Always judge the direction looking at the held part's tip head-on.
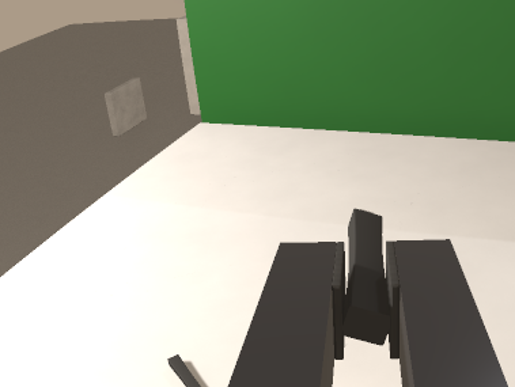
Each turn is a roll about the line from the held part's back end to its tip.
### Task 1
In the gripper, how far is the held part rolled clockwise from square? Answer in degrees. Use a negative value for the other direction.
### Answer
-18
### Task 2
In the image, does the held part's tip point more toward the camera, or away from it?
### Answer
Away
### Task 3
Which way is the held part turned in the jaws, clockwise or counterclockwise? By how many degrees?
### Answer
18 deg counterclockwise
